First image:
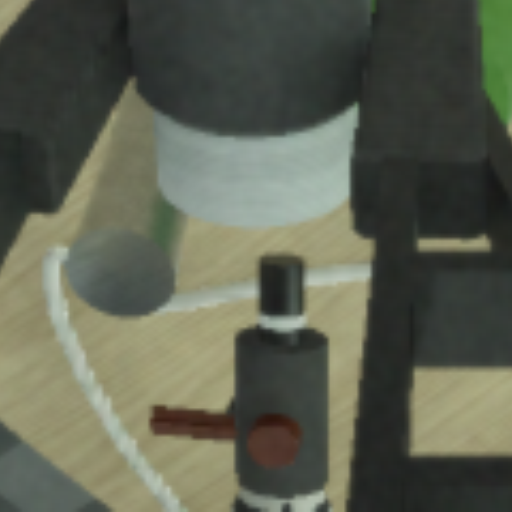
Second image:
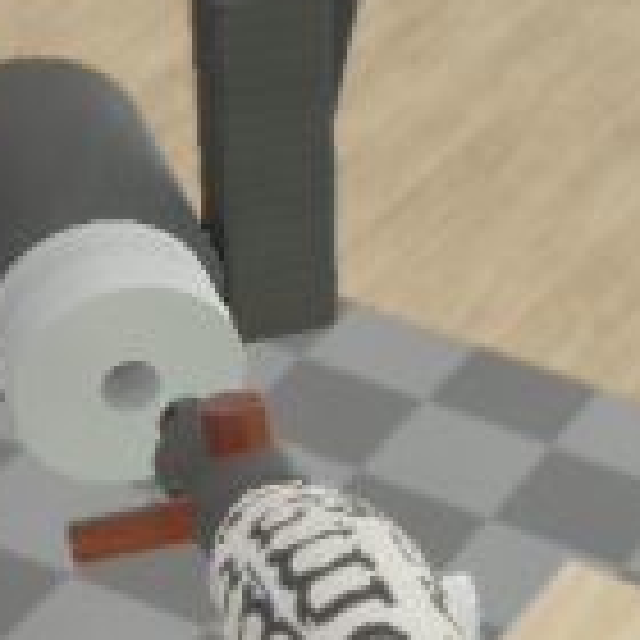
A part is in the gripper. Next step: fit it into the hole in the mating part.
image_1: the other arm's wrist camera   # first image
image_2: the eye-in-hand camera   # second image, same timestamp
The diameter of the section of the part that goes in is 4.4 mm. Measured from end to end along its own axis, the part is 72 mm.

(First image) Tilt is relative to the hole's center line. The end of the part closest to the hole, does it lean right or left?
It leans right.

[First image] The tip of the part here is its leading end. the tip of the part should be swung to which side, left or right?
left

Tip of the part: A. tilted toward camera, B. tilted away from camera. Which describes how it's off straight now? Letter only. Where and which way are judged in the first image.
B

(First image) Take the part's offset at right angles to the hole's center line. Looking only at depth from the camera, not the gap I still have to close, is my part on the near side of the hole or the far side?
It's on the near side.

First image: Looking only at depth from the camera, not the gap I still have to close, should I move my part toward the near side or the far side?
Toward the far side.

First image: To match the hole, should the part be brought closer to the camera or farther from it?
Farther

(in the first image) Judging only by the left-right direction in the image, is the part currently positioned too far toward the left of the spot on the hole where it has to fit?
No

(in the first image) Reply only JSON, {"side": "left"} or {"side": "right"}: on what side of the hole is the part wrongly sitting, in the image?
{"side": "right"}
